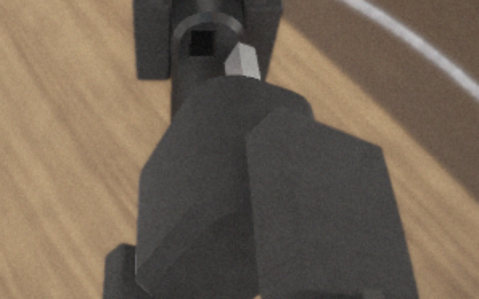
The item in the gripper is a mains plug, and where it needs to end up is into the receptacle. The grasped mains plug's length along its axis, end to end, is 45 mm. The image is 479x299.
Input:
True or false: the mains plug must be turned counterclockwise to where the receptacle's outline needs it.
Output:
True

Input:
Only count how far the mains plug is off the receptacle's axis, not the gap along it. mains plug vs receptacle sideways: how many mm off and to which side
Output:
4 mm, right

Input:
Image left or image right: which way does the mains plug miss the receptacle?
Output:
Image right

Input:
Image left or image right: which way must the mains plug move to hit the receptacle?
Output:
Image left

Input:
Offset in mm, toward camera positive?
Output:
-1 mm

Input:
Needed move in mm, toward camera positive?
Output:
1 mm

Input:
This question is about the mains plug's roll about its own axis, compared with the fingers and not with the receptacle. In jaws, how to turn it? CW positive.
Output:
+7°

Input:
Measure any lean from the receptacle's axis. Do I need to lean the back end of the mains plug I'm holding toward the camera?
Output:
No.
